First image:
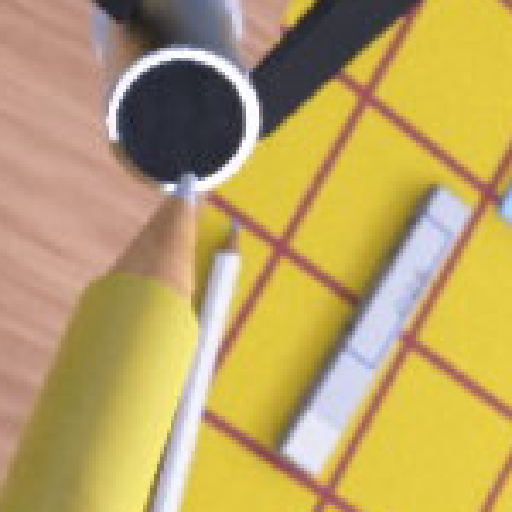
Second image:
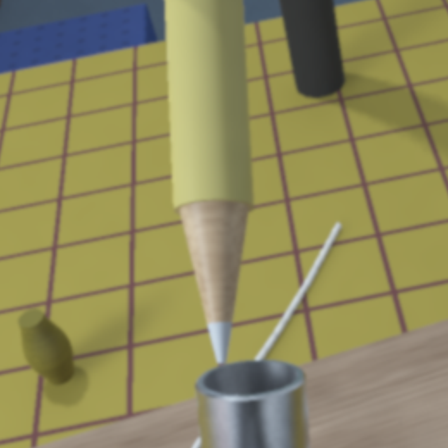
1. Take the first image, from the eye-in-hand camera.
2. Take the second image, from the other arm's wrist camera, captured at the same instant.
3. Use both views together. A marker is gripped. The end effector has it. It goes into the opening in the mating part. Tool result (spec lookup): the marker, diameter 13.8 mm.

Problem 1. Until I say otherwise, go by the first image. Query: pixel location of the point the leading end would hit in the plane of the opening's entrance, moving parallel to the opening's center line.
(189, 173)

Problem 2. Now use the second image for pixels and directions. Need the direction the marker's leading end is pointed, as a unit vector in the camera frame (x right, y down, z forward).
[0.07, 0.99, -0.15]

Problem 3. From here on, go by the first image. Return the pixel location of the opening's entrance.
(181, 122)

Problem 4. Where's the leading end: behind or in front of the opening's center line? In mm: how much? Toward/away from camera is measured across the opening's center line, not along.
6.5 mm behind

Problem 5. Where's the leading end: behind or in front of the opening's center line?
Behind

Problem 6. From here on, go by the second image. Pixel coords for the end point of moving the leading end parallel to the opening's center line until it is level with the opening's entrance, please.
(222, 370)

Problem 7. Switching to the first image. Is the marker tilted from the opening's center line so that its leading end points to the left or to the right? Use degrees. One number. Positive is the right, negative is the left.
18

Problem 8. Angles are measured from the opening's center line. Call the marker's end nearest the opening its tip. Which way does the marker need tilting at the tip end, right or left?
Left

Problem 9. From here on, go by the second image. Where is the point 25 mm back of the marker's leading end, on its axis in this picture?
(214, 218)

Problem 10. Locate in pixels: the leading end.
(222, 363)

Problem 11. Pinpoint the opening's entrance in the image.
(250, 377)

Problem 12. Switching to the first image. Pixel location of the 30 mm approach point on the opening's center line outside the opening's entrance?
(195, 207)

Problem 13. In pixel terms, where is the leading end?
(189, 177)

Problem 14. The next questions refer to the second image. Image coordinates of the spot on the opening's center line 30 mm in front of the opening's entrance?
(236, 196)

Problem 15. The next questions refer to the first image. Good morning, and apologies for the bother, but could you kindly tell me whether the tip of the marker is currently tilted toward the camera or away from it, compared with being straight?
Toward

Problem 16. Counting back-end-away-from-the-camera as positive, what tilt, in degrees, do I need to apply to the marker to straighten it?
-16 degrees

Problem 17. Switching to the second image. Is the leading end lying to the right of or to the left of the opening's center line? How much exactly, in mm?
4.5 mm left

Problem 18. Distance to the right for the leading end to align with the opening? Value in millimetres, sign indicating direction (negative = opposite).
4.5

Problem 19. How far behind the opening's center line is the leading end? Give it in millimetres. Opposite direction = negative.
4.7

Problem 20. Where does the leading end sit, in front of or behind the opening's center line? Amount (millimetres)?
4.7 mm behind
